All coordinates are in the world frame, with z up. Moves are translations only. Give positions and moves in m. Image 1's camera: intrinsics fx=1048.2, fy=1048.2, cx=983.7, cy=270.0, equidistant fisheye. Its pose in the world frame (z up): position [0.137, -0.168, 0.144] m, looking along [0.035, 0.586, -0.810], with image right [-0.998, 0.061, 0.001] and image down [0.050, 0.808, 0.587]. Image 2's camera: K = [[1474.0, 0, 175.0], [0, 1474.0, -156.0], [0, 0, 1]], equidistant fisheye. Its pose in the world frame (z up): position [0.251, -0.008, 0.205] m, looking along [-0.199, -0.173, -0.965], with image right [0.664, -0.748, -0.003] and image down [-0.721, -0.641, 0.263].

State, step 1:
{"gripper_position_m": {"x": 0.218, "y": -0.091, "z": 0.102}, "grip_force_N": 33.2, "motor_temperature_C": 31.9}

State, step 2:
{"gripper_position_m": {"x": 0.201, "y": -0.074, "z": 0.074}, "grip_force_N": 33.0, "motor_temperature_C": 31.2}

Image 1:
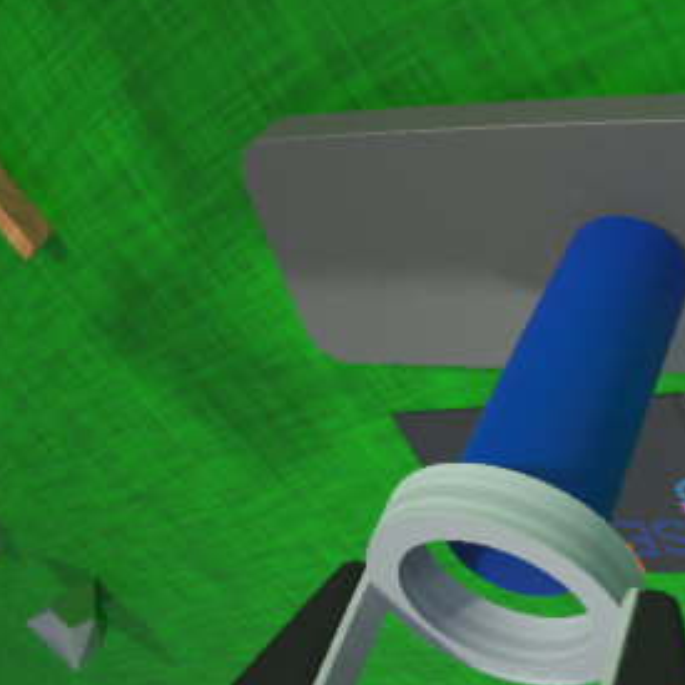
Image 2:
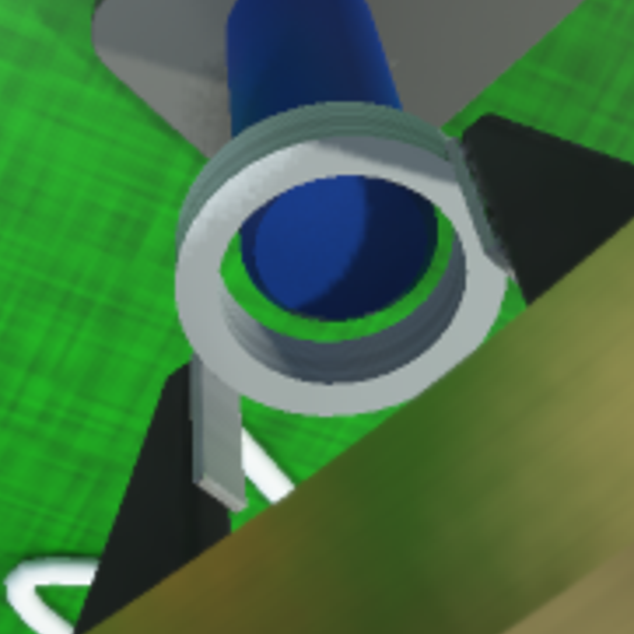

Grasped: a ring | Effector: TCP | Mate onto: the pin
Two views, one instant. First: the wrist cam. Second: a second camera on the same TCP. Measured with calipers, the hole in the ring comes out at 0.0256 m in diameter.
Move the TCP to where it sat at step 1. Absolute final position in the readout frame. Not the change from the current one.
{"x": 0.218, "y": -0.091, "z": 0.102}

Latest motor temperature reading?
31.2 C

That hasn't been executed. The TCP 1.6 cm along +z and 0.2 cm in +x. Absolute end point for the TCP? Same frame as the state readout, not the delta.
{"x": 0.203, "y": -0.074, "z": 0.090}
